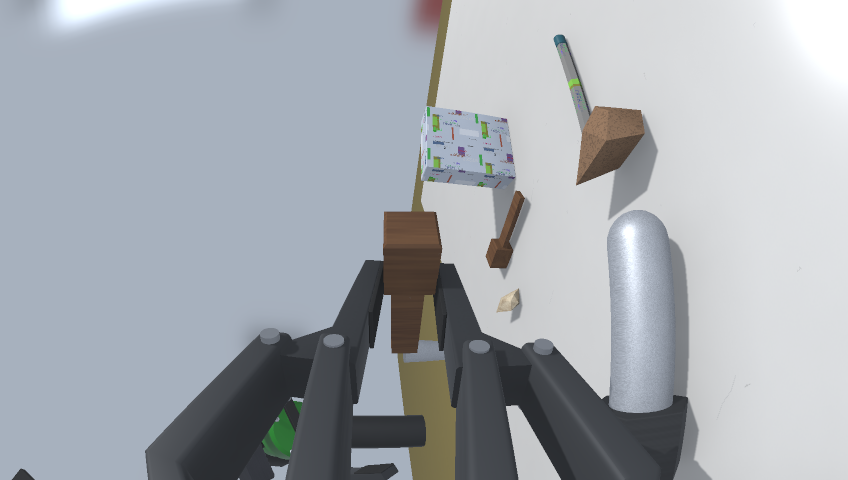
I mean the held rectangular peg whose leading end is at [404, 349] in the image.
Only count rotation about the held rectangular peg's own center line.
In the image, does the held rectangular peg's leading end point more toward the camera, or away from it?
Away

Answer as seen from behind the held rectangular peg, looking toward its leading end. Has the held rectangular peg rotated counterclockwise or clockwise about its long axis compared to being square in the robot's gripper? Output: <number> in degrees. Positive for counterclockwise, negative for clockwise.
+4
